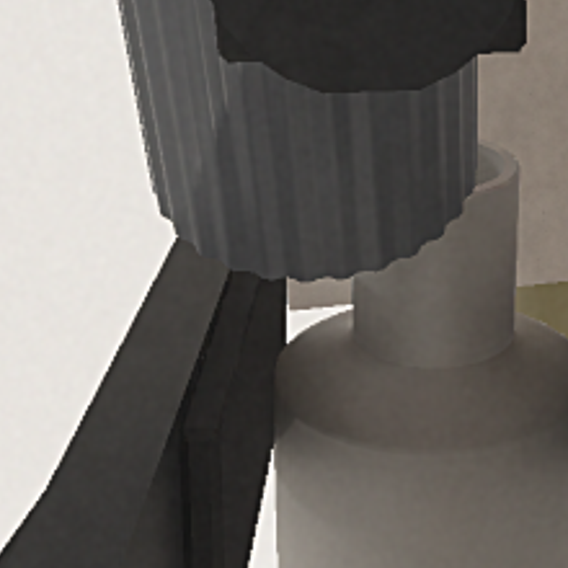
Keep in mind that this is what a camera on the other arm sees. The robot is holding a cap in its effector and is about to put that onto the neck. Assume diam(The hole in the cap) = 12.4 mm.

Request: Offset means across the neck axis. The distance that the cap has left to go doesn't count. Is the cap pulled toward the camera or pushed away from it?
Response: pulled

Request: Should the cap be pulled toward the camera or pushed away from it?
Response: pushed

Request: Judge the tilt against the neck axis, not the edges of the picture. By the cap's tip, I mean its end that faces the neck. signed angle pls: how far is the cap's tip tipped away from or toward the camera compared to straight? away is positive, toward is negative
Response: +21°

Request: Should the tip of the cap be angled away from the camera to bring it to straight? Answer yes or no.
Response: no

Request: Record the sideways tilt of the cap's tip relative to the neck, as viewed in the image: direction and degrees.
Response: Right, 2°

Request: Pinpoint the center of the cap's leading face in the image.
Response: [315, 164]

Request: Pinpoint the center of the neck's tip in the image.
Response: [435, 162]

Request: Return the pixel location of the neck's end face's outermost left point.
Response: [350, 161]

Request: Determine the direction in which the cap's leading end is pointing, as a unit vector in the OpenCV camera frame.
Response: [-0.03, 0.66, 0.75]

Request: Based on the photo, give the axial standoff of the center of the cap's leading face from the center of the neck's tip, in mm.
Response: 5.2

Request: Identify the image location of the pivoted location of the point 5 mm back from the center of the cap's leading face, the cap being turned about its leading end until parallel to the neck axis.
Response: [314, 76]

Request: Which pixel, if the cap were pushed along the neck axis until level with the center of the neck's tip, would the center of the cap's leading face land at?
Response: [317, 251]
